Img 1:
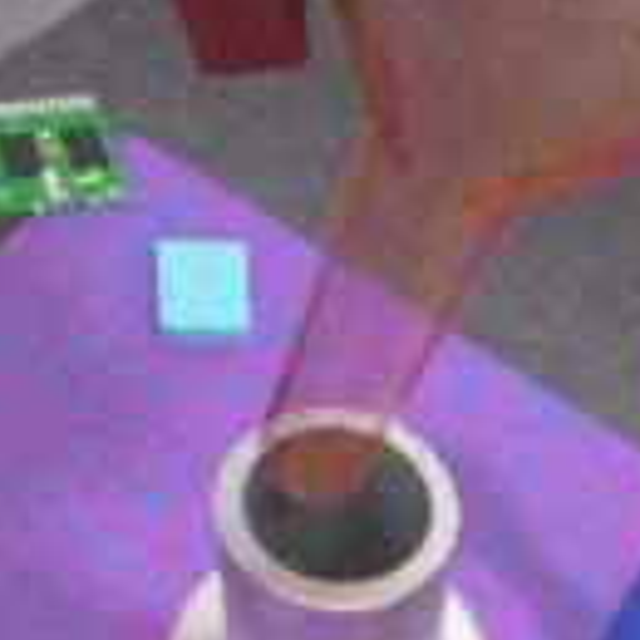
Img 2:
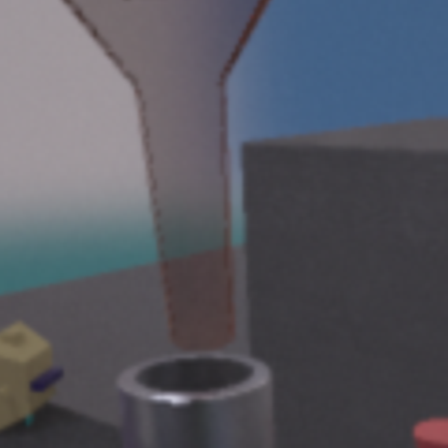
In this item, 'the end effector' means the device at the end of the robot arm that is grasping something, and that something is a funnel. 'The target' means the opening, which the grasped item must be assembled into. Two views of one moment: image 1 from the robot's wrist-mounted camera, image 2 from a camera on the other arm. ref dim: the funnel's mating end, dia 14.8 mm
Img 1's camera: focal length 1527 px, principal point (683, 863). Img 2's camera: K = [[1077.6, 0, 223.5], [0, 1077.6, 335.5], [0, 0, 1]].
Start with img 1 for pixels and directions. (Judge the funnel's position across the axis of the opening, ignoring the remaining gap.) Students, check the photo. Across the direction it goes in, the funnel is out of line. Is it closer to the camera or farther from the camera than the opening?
Farther

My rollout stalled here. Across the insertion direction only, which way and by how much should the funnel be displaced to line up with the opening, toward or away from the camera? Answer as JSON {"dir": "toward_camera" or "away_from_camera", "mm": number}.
{"dir": "toward_camera", "mm": 1.3}
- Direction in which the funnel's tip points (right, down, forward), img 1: [-0.47, 0.37, 0.80]
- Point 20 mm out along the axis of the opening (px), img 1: (342, 390)
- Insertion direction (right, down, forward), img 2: [0.05, 0.97, 0.26]
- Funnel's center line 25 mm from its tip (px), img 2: (191, 208)
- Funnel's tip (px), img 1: (309, 458)
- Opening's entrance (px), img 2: (194, 373)
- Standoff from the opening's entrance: 6.3 mm
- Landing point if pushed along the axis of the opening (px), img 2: (204, 368)
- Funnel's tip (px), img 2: (202, 335)

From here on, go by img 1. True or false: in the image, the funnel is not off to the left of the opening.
False

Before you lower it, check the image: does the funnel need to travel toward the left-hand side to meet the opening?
No
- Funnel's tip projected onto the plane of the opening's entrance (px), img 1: (309, 491)
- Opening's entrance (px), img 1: (338, 503)

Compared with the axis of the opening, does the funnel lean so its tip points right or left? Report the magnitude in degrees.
Left, 15°

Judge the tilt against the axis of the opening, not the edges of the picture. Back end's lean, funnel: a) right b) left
a

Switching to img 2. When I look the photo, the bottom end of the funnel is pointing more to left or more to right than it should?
right

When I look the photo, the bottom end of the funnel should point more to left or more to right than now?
left
